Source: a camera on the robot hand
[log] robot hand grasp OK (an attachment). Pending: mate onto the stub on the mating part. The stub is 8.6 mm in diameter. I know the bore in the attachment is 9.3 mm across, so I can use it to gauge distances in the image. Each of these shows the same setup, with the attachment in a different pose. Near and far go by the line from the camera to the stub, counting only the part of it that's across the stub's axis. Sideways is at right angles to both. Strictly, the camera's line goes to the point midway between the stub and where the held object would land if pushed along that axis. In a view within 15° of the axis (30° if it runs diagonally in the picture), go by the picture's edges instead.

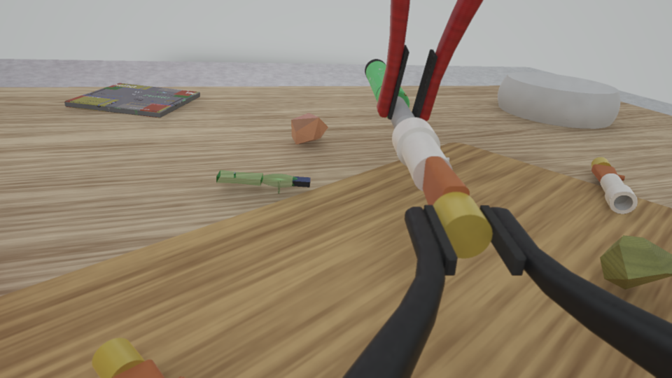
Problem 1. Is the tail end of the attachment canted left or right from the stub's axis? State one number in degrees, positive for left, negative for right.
0.0

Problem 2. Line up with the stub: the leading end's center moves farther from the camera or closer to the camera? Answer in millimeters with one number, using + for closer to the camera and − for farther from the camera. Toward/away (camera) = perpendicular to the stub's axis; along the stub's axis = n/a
0.0

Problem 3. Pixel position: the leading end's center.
[412, 137]

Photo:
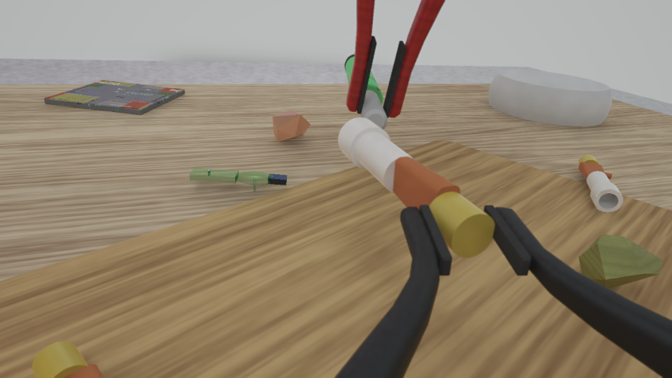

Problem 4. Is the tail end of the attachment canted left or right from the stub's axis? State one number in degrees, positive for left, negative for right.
-17.0

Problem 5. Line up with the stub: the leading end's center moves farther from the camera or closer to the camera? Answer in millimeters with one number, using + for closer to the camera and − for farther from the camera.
0.7

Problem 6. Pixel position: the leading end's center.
[357, 137]
